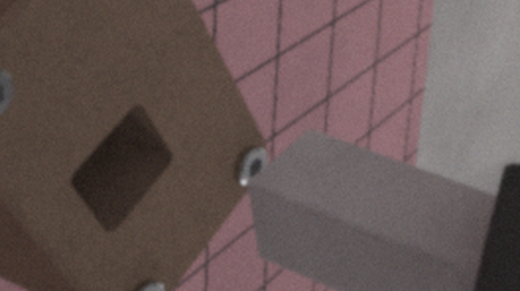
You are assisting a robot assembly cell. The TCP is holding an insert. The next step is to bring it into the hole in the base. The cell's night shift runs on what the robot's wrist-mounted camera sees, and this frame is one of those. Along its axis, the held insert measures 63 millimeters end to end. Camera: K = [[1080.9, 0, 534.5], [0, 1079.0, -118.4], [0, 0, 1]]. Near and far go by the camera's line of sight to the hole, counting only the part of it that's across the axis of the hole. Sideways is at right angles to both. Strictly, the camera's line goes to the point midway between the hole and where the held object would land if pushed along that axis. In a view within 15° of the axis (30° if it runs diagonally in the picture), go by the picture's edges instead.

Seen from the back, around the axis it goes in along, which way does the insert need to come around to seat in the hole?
Counterclockwise
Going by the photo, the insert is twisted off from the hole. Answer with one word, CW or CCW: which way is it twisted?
CW
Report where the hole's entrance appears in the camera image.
[124, 168]
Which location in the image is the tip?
[281, 190]
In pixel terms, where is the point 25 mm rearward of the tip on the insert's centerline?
[445, 255]
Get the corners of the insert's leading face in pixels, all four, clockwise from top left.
[247, 181], [304, 131], [312, 198], [257, 250]
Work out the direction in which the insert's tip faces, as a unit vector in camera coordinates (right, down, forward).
[-0.88, -0.19, 0.43]
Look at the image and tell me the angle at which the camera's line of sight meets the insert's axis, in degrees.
57°
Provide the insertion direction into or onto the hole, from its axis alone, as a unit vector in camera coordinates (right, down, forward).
[-0.88, -0.19, 0.43]
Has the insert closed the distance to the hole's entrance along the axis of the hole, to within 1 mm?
no
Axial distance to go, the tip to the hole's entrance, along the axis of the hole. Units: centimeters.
2.51 cm
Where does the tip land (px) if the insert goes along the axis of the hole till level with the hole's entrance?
[140, 134]
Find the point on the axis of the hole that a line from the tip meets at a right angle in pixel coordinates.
[266, 227]
